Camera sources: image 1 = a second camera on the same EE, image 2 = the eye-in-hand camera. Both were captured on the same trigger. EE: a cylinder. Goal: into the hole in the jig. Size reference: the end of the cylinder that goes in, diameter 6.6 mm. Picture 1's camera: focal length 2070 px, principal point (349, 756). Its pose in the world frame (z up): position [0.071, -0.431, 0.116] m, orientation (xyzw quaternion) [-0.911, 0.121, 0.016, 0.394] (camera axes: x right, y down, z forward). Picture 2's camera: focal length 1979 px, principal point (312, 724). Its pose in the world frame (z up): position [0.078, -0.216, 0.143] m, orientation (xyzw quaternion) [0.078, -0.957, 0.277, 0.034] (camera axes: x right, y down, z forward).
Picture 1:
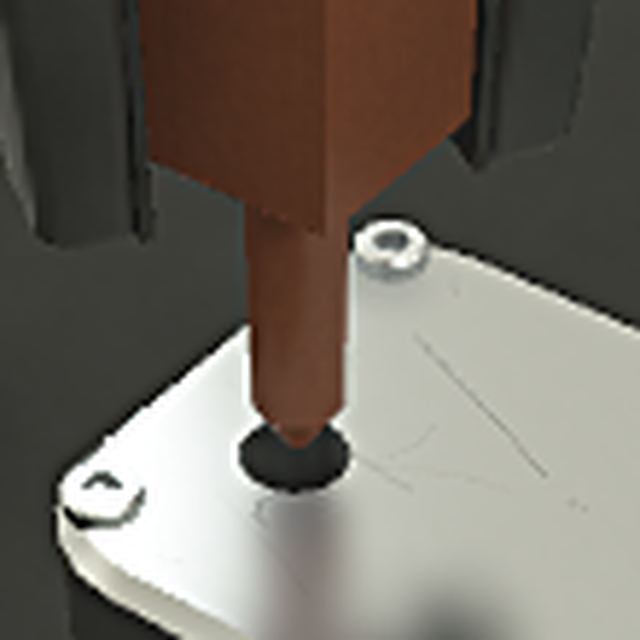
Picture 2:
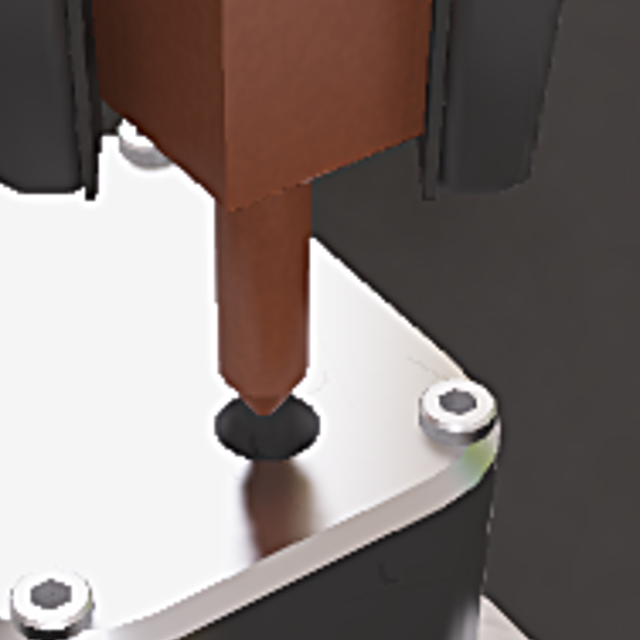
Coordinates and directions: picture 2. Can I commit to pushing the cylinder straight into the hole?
Yes. It's lined up and straight, so slide it straight in.
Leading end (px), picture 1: (298, 440)
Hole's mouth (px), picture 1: (294, 454)
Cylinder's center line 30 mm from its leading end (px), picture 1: (295, 49)
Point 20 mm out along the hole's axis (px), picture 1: (293, 212)
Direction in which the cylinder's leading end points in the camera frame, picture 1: [-0.01, 0.64, 0.76]
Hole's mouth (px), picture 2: (267, 425)
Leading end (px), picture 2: (263, 408)
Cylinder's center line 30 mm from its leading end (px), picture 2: (260, 34)
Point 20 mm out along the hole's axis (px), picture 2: (264, 194)
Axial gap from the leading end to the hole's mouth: 1.4 mm
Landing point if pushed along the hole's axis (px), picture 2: (263, 423)
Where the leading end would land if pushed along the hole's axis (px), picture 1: (298, 455)
